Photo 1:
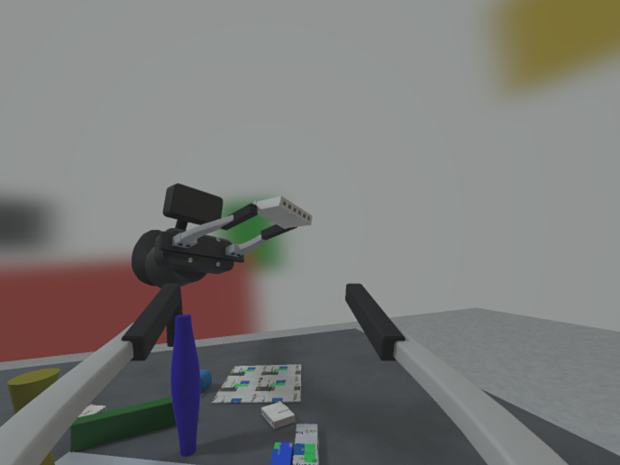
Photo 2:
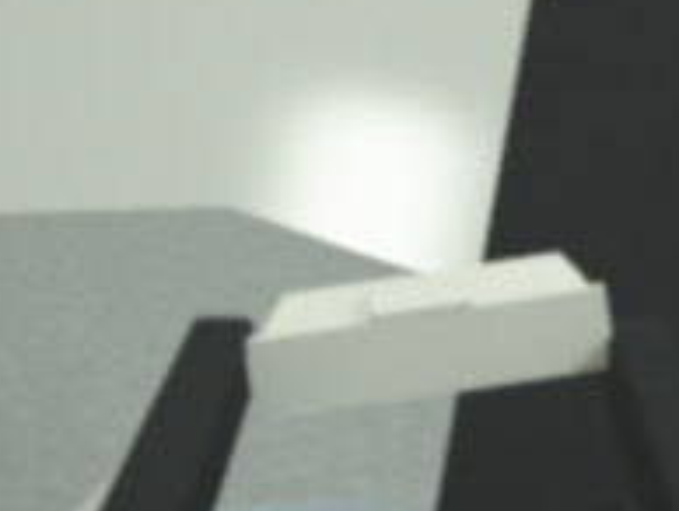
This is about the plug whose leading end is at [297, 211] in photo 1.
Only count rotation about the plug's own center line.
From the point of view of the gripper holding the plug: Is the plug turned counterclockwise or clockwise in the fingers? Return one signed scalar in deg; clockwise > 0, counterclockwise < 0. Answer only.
-9

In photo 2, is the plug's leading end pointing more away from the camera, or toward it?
Away
